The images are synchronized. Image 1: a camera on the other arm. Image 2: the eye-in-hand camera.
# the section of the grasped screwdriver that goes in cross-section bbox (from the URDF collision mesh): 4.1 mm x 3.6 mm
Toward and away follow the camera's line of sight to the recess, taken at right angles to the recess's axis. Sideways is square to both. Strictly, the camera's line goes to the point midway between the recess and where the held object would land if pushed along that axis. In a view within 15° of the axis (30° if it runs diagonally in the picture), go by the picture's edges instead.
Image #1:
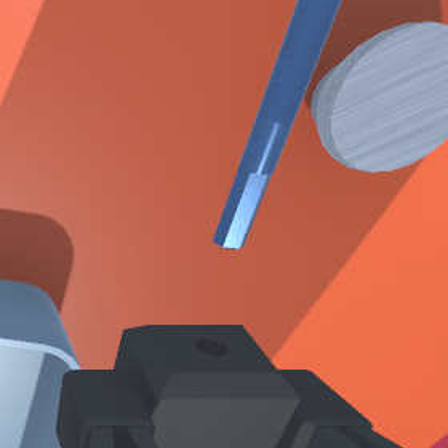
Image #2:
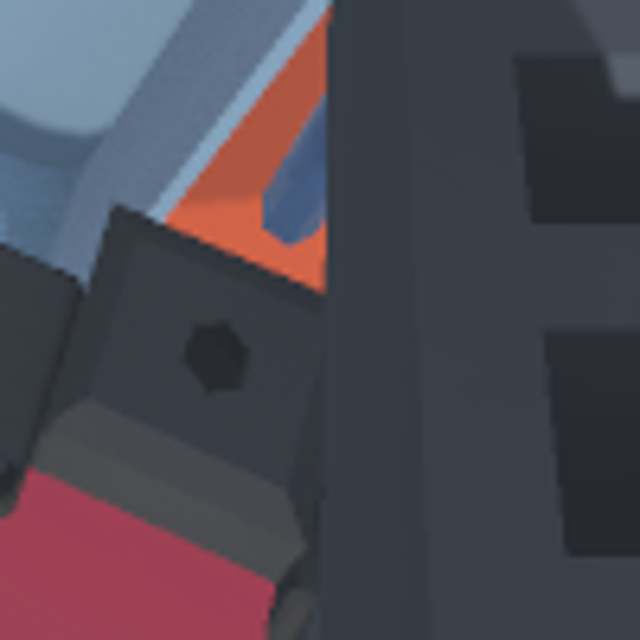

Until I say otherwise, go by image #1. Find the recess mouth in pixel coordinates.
(211, 346)
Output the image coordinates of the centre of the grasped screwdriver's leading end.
(227, 244)
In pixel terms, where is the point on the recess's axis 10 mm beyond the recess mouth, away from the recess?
(235, 282)
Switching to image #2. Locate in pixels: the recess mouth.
(217, 356)
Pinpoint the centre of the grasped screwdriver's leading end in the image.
(287, 216)
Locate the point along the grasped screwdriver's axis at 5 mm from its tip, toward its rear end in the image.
(302, 193)
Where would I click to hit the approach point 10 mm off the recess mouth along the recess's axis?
(237, 318)
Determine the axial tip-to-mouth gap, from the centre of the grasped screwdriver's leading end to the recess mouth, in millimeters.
12.0 mm
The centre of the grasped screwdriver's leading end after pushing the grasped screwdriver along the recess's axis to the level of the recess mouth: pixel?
(261, 266)
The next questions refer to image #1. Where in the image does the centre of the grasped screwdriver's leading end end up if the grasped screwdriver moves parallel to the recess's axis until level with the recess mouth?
(201, 319)
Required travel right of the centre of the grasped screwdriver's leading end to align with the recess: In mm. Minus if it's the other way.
2.4
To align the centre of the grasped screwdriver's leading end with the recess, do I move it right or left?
right
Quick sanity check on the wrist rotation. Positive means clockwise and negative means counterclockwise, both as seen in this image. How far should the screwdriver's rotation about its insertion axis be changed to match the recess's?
18°
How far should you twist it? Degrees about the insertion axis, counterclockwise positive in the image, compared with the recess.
-18
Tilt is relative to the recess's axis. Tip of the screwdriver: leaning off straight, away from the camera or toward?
Toward
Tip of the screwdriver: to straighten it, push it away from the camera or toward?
Away
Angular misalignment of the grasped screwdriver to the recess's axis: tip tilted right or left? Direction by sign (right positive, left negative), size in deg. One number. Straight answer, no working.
-1
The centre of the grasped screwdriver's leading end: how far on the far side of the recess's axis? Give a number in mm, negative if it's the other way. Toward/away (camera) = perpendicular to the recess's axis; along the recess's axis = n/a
6.6
